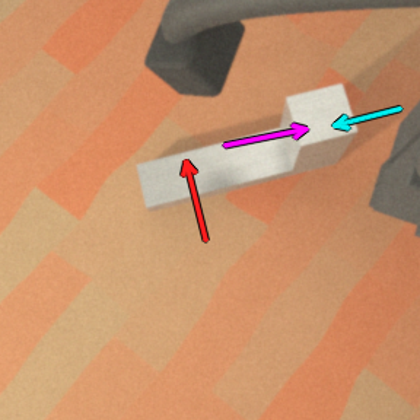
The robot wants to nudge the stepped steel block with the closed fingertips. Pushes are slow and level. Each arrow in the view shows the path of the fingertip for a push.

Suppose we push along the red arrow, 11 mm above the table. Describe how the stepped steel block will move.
It slides, and turns clockwise by about 30° (seen from above).
